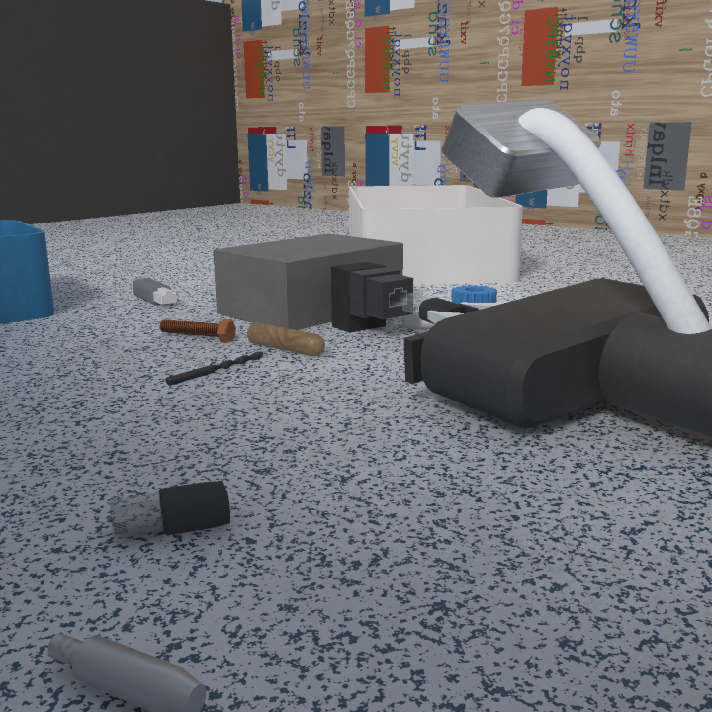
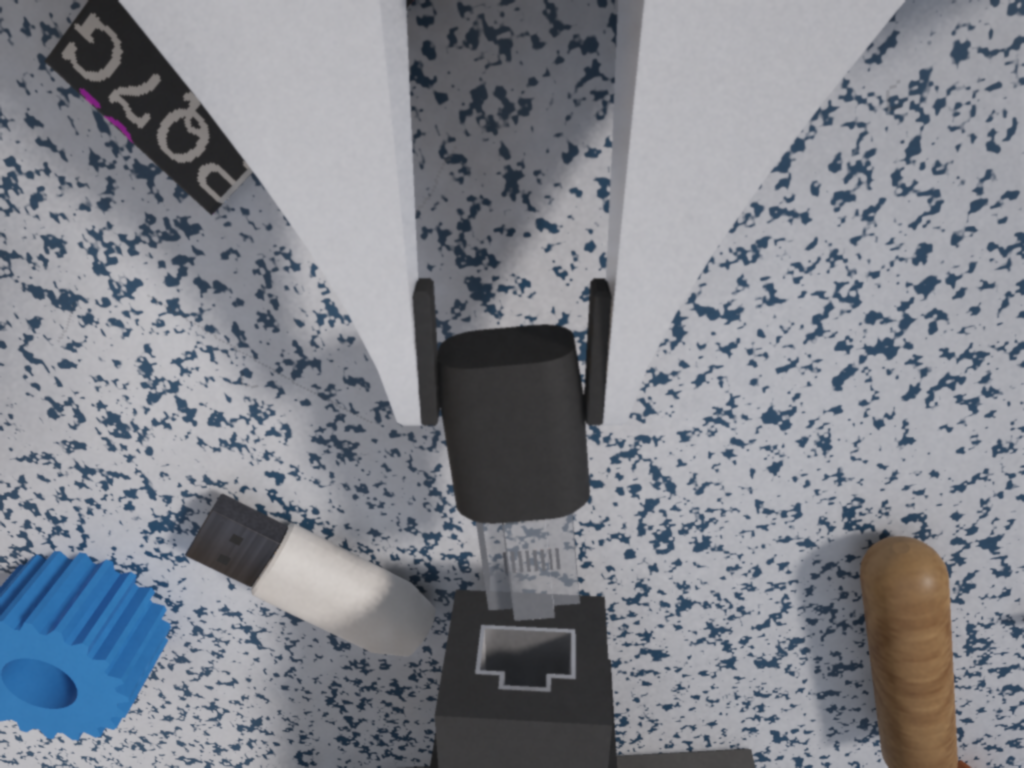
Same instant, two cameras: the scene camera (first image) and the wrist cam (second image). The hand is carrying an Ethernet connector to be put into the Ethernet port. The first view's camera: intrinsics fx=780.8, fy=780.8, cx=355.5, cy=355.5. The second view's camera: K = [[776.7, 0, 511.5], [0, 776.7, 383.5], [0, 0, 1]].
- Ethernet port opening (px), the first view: (398, 298)
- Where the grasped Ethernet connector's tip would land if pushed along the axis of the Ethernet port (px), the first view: (397, 298)
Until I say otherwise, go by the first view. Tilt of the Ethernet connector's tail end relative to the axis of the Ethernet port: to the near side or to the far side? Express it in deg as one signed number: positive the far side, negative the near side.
7
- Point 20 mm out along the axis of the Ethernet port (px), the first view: (420, 304)
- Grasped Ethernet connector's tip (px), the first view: (409, 302)
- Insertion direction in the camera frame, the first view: [-0.57, -0.23, 0.79]
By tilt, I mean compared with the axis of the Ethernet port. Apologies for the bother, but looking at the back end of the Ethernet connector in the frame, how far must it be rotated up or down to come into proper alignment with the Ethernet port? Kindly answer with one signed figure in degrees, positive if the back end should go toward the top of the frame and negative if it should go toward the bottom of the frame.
+2°
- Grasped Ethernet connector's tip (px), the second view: (533, 590)
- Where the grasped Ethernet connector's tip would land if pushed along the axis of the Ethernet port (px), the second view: (532, 651)
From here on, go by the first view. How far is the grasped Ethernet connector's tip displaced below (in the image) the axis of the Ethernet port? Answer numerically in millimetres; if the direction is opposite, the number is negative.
0.2
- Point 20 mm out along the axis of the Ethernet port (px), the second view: (528, 541)
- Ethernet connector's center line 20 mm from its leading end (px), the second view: (519, 460)
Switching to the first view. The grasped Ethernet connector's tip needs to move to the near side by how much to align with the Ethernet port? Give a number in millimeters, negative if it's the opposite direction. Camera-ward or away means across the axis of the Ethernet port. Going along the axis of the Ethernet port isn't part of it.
-0.8
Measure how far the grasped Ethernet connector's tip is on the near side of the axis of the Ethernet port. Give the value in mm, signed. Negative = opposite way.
0.8
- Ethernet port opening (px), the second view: (526, 651)
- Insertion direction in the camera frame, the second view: [0.00, 0.86, 0.51]
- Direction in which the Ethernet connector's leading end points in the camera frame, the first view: [-0.65, -0.28, 0.70]
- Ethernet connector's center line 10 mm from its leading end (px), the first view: (422, 306)
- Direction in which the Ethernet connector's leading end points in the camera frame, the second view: [0.10, 0.90, 0.43]
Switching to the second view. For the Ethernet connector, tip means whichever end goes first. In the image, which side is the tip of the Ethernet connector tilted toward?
Right
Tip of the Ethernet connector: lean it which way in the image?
Left
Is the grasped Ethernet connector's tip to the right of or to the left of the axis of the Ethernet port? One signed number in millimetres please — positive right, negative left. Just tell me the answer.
0.8
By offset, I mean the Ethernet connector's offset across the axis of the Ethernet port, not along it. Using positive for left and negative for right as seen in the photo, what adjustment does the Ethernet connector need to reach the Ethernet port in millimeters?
+0.8 mm
